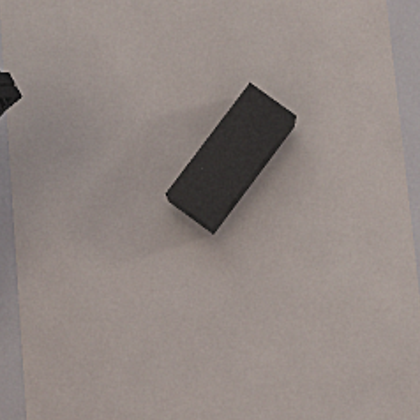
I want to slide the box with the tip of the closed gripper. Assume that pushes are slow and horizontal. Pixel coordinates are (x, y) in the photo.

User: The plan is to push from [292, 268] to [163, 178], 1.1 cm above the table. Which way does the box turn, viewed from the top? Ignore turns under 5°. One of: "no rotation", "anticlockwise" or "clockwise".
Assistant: clockwise
